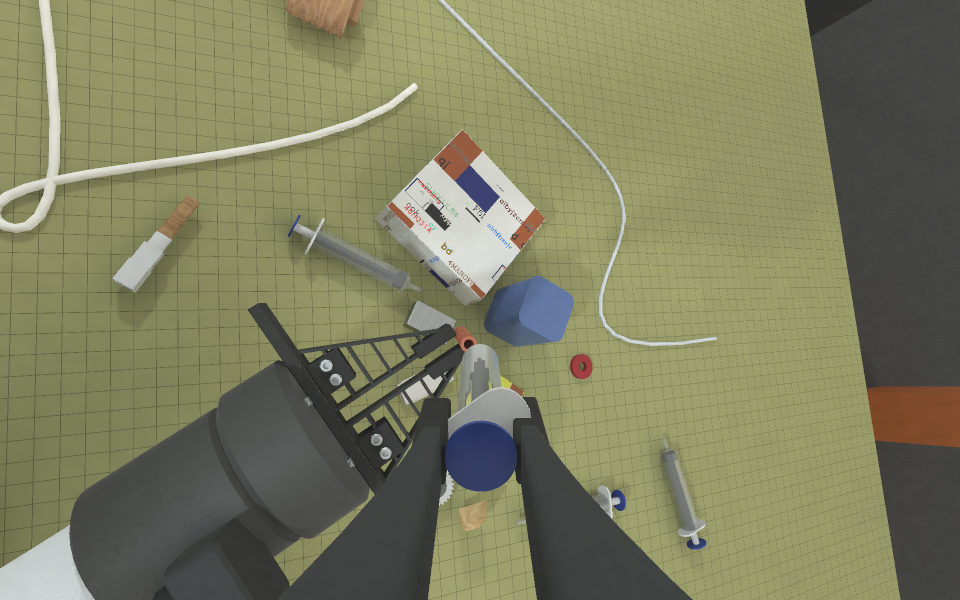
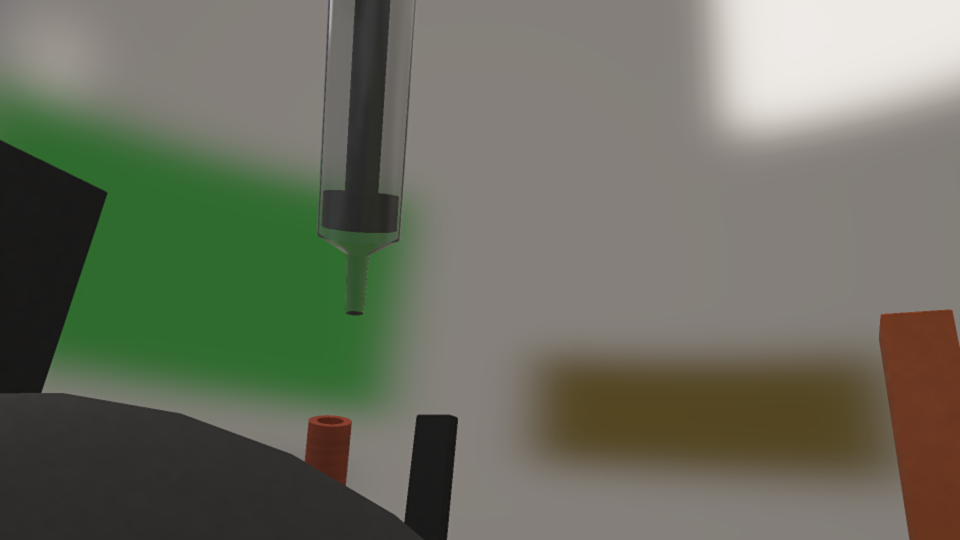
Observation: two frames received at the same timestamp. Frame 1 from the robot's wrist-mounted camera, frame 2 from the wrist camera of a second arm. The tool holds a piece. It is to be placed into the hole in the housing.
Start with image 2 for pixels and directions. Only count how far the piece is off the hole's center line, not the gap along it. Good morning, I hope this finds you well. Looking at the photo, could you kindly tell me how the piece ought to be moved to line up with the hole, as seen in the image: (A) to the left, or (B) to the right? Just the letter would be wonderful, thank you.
A

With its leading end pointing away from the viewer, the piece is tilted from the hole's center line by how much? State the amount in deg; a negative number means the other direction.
+8

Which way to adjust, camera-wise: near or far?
Near.

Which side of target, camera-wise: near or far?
Far.
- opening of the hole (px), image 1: (468, 344)
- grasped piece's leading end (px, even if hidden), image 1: (480, 353)
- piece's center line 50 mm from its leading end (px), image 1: (480, 389)
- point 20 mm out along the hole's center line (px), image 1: (474, 351)
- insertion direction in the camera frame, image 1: [-0.13, -0.07, 0.99]
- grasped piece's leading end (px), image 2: (354, 313)
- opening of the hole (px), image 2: (330, 420)
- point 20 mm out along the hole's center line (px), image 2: (341, 307)
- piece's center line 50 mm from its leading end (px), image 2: (371, 20)
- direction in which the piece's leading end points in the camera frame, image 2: [-0.09, 0.98, 0.16]
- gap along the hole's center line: 19.1 mm
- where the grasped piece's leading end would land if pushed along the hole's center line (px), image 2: (344, 419)
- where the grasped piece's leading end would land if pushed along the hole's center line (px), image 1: (474, 346)

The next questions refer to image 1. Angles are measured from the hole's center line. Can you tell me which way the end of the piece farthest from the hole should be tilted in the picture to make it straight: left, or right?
Right

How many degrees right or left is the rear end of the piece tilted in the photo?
8° left.
